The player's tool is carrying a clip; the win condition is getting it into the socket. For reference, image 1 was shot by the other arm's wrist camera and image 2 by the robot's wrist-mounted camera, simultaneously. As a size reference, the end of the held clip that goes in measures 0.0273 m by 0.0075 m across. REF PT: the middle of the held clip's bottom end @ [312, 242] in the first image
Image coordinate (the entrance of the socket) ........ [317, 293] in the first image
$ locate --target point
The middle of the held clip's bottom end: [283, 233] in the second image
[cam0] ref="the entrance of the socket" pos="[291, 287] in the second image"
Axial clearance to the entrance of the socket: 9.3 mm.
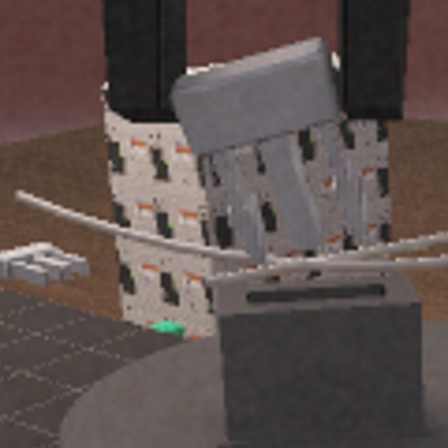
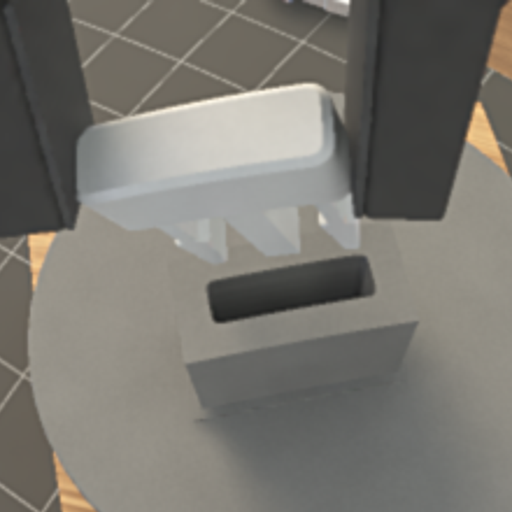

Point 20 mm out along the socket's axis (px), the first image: [312, 197]
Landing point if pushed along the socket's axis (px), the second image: [283, 259]

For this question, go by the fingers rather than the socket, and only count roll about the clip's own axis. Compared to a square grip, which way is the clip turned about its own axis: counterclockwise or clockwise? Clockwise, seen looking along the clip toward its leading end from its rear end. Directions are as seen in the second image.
Counterclockwise
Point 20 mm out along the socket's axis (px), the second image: [291, 229]

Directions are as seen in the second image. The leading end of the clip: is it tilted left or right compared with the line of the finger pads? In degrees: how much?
Right, 14.7°

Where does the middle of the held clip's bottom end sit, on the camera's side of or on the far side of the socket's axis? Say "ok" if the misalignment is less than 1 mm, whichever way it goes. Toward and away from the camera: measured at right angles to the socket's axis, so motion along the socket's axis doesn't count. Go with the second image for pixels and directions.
Far side

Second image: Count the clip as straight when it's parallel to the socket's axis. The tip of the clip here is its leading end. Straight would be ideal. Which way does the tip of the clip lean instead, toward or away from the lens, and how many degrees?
Away from the lens, 12.7°

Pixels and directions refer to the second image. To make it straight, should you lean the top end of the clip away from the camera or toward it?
away
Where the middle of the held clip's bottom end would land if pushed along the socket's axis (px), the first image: [314, 286]
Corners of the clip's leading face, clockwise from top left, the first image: [257, 248], [370, 219], [369, 235], [253, 265]
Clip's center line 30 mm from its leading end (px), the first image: [263, 109]

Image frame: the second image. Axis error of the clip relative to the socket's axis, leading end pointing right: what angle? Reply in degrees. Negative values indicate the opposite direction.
+14.5

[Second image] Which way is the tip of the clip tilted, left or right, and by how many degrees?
Right, 14.5 degrees

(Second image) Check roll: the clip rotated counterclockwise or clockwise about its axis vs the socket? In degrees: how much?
Clockwise, 10.7°

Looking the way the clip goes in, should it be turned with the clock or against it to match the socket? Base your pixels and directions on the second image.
Against it

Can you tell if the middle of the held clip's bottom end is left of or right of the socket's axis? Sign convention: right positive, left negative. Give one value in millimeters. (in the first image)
-0.5
